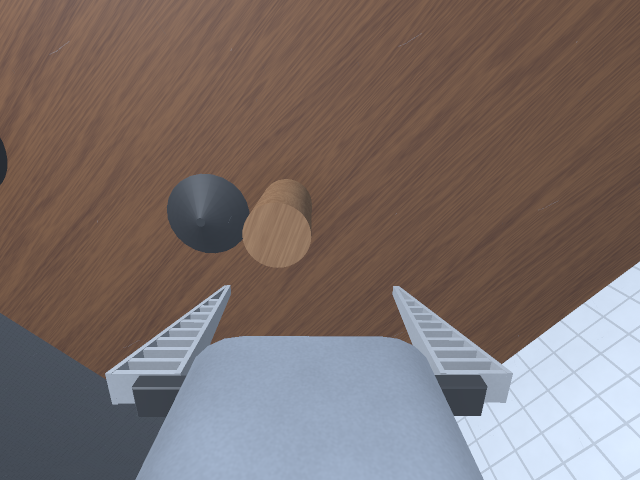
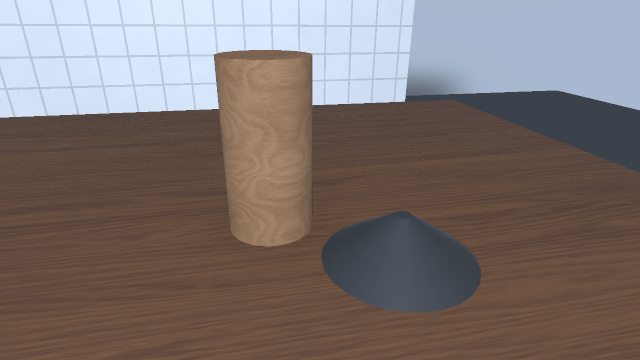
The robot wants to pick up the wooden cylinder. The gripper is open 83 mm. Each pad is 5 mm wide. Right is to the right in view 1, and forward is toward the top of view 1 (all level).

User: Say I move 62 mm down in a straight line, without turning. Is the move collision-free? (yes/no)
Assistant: yes
